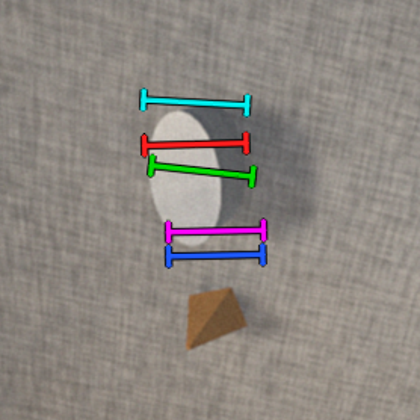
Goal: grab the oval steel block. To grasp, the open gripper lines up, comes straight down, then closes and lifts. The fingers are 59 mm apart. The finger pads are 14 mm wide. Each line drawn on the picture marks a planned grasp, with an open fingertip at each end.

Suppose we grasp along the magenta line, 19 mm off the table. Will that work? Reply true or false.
false
